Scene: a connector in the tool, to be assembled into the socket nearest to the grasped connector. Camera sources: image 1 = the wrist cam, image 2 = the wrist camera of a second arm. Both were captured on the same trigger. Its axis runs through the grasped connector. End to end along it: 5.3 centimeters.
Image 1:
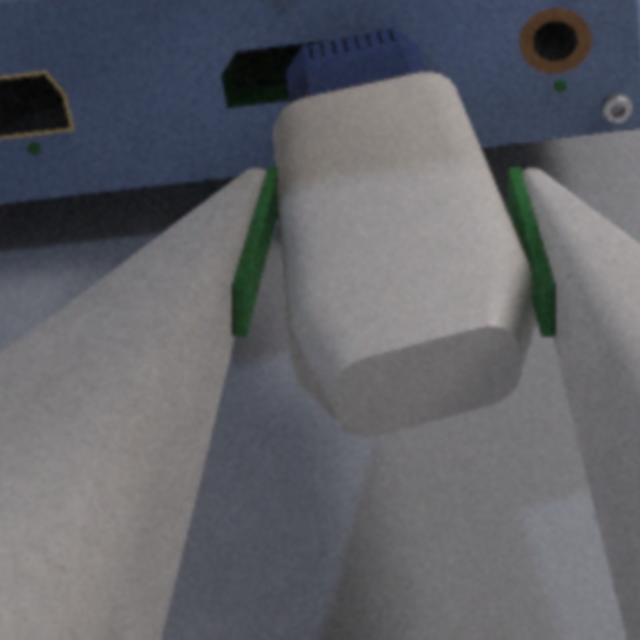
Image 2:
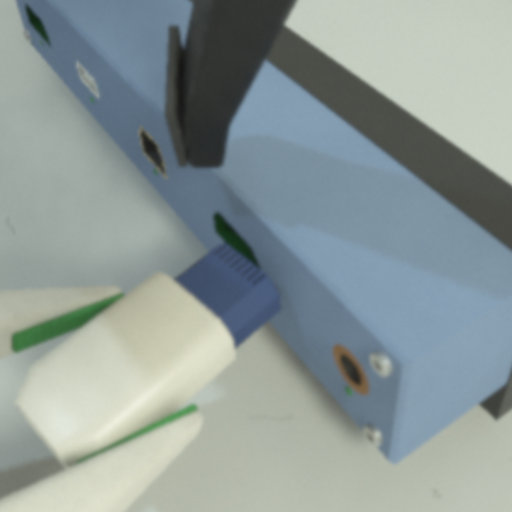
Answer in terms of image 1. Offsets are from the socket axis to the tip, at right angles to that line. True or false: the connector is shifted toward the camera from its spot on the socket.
True

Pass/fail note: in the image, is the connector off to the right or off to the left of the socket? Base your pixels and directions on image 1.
Off to the right

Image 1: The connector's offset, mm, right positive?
10 mm

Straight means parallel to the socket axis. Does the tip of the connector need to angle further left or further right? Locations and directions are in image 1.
Further right

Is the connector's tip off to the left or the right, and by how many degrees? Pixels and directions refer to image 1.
The left, 10°

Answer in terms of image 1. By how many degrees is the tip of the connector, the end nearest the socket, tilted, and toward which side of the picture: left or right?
10° to the left
